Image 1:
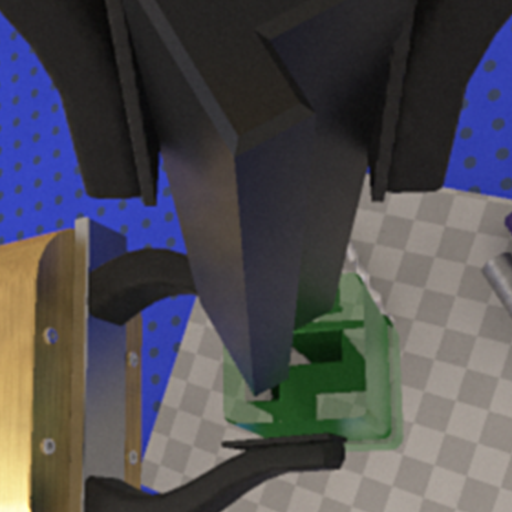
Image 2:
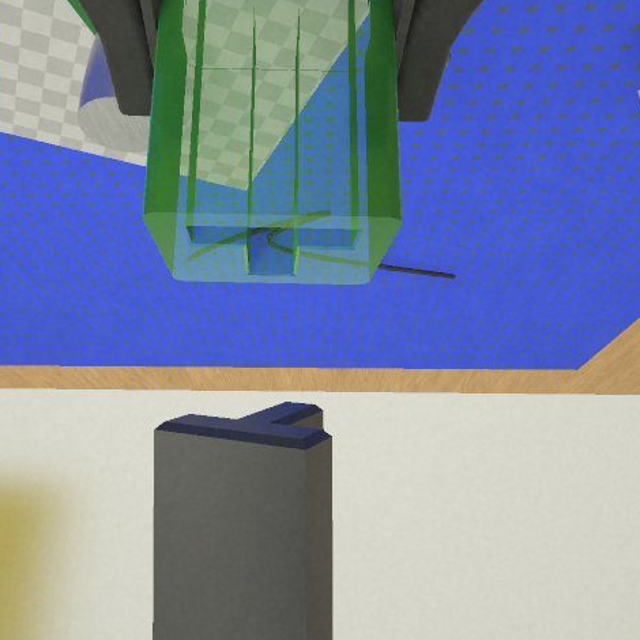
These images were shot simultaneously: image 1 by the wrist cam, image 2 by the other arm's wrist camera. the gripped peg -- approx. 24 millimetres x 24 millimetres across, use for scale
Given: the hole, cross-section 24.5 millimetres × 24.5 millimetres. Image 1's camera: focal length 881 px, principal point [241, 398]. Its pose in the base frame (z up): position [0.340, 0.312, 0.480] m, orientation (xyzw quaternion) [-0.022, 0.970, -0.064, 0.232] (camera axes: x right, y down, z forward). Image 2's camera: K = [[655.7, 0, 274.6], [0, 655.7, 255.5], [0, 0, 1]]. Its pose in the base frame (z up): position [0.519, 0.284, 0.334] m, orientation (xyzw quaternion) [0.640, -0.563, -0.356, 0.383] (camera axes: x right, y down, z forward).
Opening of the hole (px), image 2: [271, 254]
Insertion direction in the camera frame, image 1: [0.29, 0.16, 0.94]
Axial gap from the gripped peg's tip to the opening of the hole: 25 mm
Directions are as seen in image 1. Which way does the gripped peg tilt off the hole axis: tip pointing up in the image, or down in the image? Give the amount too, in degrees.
Down, 1 degree
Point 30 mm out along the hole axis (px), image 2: [267, 452]
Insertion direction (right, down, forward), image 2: [0.02, -0.96, 0.29]
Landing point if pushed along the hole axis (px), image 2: [271, 258]
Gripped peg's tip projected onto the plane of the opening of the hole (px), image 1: [300, 348]
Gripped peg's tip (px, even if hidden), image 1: [275, 324]
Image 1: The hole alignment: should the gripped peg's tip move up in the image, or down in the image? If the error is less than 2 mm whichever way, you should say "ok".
ok
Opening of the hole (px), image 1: [292, 348]
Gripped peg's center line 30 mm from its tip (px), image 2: [268, 618]
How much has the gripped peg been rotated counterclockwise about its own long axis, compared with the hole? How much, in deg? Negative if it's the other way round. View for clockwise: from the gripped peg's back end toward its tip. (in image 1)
29
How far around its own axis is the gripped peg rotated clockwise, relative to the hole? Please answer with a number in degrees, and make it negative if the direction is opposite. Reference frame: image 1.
-29
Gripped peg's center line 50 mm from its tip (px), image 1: [277, 239]
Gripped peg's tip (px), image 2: [268, 414]
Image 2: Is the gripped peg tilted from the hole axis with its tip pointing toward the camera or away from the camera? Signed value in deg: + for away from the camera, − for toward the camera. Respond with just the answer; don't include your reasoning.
-15
